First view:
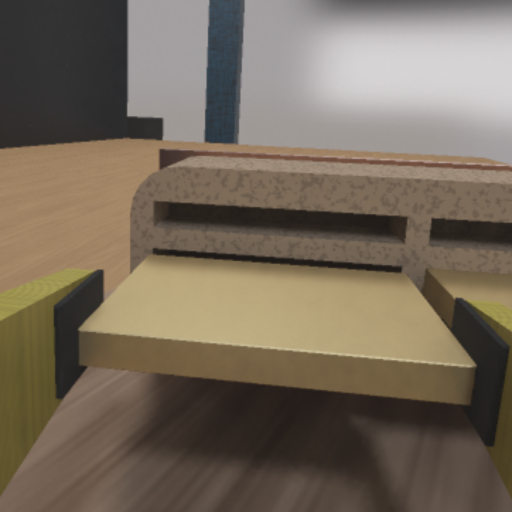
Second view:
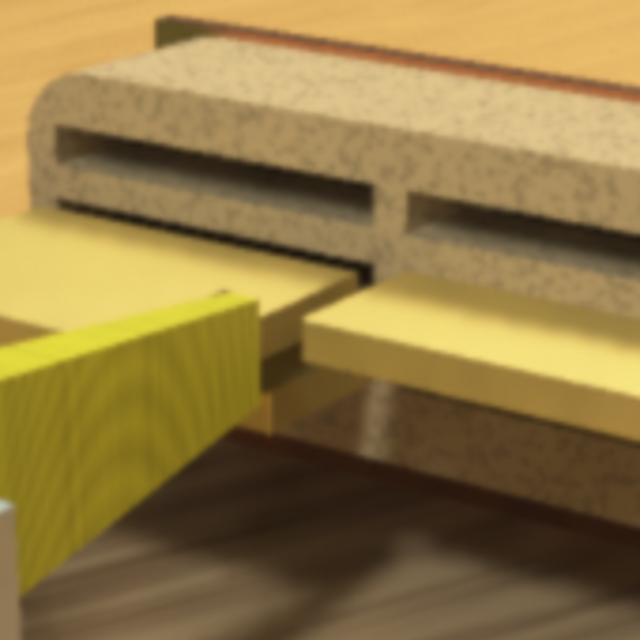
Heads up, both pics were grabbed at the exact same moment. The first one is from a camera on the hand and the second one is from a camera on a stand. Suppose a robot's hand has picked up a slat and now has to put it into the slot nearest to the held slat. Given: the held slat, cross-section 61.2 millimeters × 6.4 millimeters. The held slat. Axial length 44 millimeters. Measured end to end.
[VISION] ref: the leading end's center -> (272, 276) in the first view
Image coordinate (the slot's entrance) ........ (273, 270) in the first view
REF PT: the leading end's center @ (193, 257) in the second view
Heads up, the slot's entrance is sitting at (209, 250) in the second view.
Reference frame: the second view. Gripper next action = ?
It's lined up and straight, so push it straight in.

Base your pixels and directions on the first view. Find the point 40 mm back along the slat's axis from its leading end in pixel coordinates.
(268, 353)

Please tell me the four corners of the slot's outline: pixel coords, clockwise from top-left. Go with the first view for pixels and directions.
(152, 248), (402, 266), (399, 293), (152, 274)

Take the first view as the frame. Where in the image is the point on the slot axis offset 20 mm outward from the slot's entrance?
(271, 298)

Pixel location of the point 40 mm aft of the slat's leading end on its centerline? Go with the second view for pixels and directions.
(19, 327)

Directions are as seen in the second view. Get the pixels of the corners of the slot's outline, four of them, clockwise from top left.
(57, 197), (374, 263), (374, 307), (58, 238)

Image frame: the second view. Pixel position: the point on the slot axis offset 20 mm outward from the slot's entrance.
(128, 281)

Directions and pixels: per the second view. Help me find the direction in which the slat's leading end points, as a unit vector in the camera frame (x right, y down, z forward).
[0.52, -0.30, 0.80]

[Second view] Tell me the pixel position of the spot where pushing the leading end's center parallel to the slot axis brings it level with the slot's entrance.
(209, 251)

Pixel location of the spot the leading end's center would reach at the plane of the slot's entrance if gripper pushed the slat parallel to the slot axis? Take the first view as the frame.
(273, 271)
